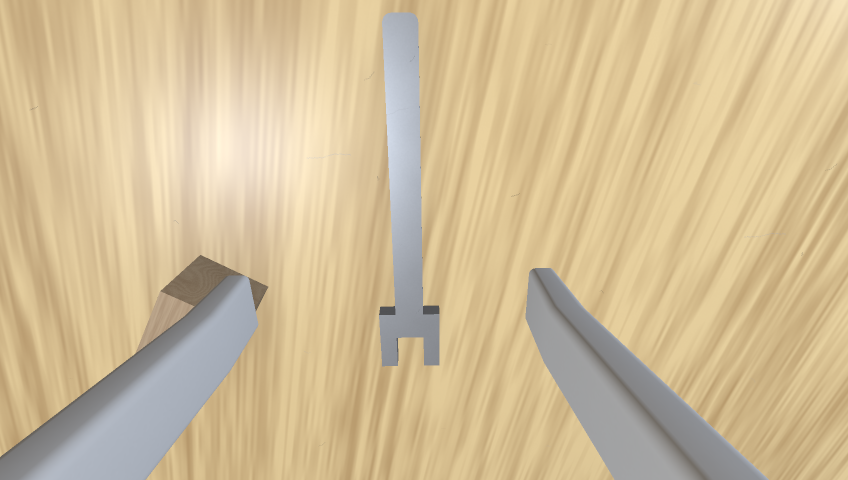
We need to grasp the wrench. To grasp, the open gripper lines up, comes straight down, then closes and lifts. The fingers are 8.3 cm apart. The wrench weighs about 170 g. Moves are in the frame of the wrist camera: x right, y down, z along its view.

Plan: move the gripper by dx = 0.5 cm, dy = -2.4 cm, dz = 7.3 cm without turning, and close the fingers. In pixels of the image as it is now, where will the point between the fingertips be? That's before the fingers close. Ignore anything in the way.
[412, 228]

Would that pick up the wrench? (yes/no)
yes
